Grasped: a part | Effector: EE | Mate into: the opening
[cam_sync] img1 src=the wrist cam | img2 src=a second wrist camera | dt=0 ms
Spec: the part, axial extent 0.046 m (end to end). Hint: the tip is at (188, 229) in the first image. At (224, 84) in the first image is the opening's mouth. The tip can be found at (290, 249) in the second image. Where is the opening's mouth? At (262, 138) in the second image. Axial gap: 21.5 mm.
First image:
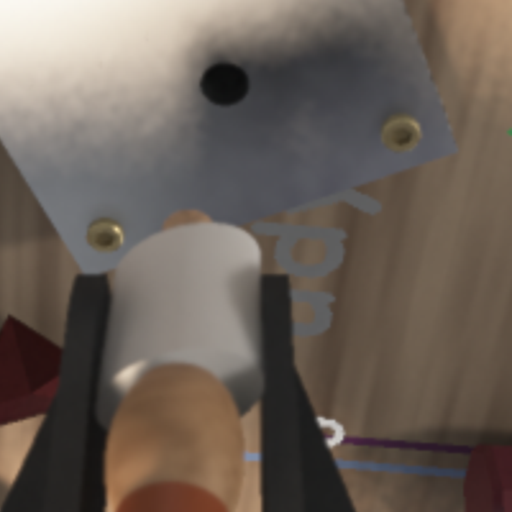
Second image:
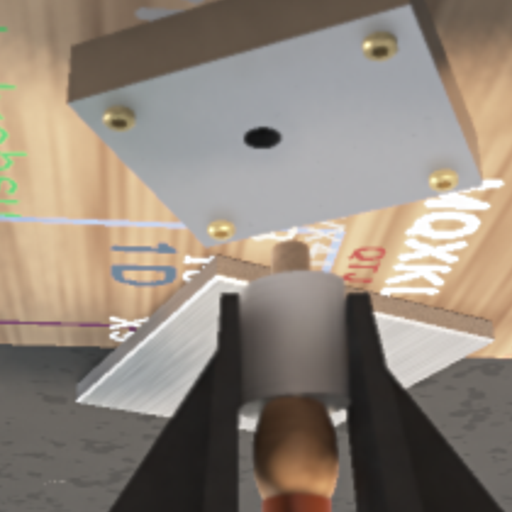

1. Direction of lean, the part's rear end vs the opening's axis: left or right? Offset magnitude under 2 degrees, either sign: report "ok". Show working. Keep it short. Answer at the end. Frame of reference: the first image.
Tip at (188, 229)
30 mm back along its center line: (175, 471)
If it were straight, that would be at (170, 471)
The difference has a component of 5.0 px right
At about 13.32 px/mm, that's 5.0 / 13.32 = 0.4 mm
Its rear end leans asin(0.4 / 30) = 1° that way, so its tip points left
Final answer: ok
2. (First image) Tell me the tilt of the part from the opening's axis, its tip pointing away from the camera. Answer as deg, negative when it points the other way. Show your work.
Tip at (188, 229)
30 mm back along its center line: (175, 471)
If it were straight, that would be at (170, 471)
The difference has a component of 0.1 px toward the camera
At about 9.31 px/mm, that's 0.1 / 9.31 = 0.0 mm
Its rear end leans asin(0.0 / 30) = 0° that way
Final answer: 0
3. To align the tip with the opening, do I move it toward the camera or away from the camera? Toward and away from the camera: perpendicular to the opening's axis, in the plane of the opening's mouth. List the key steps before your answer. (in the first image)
The first image: tip at (188, 229), opening at (224, 84)
The second image: tip at (290, 249), opening at (262, 138)
Let g be the gap along the axis, d the offset away from the first image's camera, and s the offset to the right in the first image
s ≈ -3.0 mm
In the first image it looks 14.6 mm out along the axis: 0.49 g + 0.87 d + 0.02 s = 14.6
In the second image it looks 15.0 mm out along the axis: 0.82 g - 0.57 d - 0.05 s = 15.0
Solving: g = 21.4 mm, d = 4.8 mm
Final answer: toward
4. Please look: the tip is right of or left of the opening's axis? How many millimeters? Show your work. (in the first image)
Tip at (188, 229), opening at (224, 84)
Gap along the axis ≈ 21.5 mm
Pushed straight in, it lands at (197, 119)
Its miss has a component of 25.5 px left
Scale that way ≈ 8.59 px/mm
Offset = 25.5 / 8.59 = 3.0 mm
Final answer: left, 3.0 mm
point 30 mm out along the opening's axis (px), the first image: (219, 245)
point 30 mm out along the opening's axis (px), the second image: (267, 321)
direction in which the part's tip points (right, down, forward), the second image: [0.00, -0.89, 0.46]
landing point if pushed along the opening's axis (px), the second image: (285, 119)
